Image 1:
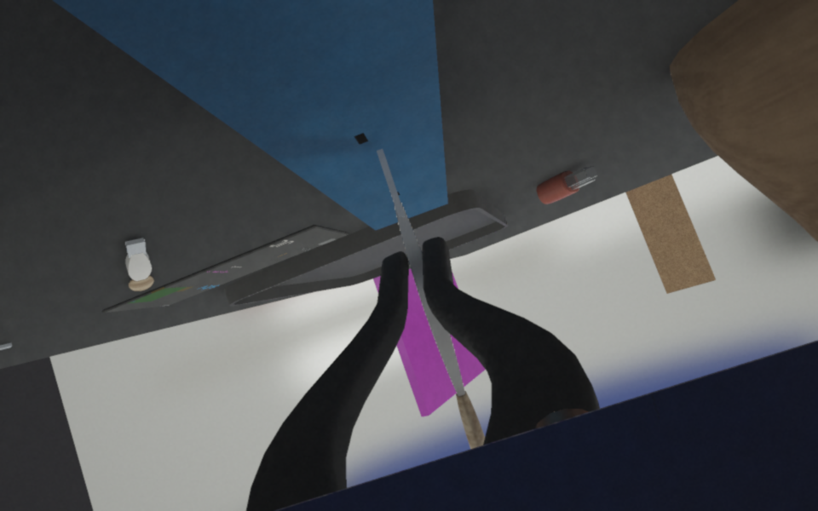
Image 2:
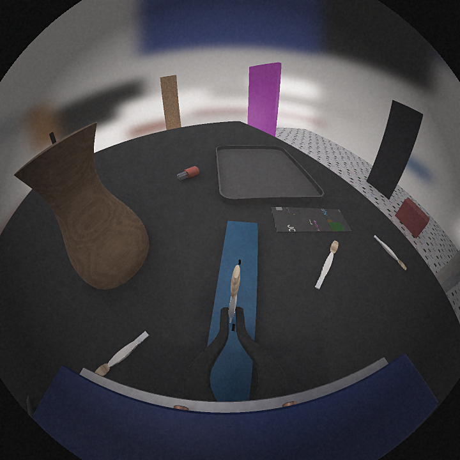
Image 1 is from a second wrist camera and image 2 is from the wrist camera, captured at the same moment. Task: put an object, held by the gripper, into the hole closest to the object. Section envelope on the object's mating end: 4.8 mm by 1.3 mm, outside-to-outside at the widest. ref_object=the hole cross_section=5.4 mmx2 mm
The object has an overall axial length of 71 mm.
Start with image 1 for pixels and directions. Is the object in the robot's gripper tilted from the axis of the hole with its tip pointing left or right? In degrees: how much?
Right, 1°

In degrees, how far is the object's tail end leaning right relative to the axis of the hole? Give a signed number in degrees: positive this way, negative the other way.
-1

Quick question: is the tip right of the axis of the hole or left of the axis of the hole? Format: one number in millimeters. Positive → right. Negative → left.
2.6

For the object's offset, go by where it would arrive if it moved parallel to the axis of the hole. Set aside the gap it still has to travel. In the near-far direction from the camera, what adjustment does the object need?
Move it nearer the camera.

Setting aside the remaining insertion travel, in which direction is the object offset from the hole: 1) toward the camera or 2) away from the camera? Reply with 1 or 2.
2

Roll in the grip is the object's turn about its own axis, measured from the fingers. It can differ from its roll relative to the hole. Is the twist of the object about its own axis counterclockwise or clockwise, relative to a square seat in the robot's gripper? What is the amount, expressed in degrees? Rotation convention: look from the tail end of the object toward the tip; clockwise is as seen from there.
Clockwise, 11°
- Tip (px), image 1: (380, 152)
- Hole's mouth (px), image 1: (361, 138)
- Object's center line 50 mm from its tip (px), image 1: (459, 387)
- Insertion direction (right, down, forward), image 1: [-0.34, -0.94, 0.09]
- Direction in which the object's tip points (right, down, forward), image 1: [-0.32, -0.95, 0.07]
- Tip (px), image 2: (230, 319)
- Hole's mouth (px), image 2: (233, 327)
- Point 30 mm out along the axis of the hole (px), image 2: (234, 318)
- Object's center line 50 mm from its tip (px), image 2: (234, 293)
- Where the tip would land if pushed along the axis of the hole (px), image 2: (230, 320)
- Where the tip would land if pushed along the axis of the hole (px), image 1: (376, 142)

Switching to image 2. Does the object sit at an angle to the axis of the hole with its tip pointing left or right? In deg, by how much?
Left, 1°

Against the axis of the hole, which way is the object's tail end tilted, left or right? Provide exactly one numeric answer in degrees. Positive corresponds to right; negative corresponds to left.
1
